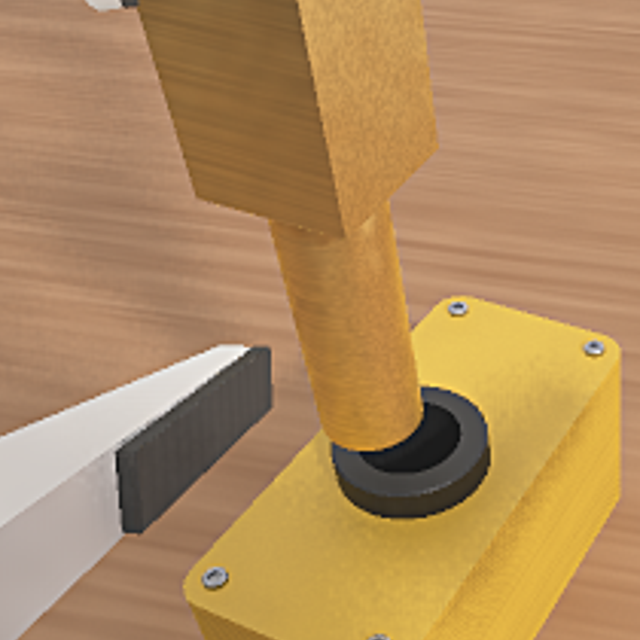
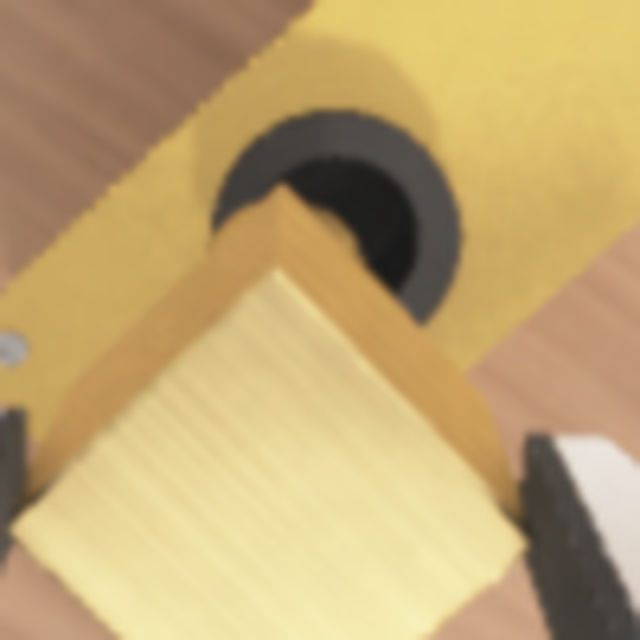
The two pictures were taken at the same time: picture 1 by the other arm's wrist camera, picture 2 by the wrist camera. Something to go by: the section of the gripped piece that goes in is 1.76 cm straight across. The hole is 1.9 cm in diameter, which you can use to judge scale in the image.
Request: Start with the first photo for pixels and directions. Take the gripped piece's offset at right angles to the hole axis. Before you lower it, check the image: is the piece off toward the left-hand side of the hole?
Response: Yes
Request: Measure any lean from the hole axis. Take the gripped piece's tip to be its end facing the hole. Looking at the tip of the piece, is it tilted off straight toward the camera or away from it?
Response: Away
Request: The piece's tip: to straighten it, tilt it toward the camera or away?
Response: Toward, by 2°.
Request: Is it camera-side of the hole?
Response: Yes.
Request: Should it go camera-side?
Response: No.
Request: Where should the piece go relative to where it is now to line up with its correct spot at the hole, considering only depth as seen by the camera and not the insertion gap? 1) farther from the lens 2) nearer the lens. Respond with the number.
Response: 1
